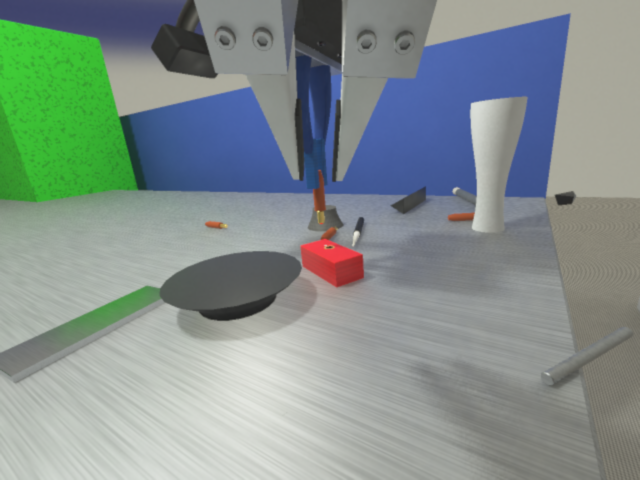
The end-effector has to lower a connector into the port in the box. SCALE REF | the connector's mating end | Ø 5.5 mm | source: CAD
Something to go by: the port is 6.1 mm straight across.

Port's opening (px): (329, 247)
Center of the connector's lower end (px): (321, 223)
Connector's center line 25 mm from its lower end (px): (318, 192)
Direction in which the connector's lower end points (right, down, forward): [0.08, 0.95, 0.30]
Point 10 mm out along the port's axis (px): (328, 235)
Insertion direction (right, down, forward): [0.08, 0.95, 0.30]
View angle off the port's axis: 71.0°

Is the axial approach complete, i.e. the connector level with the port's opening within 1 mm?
No
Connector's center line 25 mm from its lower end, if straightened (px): (318, 192)
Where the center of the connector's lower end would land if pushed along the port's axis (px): (323, 246)

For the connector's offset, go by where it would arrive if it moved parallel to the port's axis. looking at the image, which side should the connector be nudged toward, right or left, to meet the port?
right

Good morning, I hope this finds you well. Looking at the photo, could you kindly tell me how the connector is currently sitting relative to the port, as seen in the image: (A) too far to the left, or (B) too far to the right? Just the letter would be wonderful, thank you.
A

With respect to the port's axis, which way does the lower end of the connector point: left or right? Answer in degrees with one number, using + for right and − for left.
0.0

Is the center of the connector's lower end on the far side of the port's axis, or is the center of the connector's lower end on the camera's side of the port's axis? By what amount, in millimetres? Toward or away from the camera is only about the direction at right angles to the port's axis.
Hard to tell from this view: somewhere between 1 mm to the camera's side and 10 mm to the far side. A closer look or another angle would help.
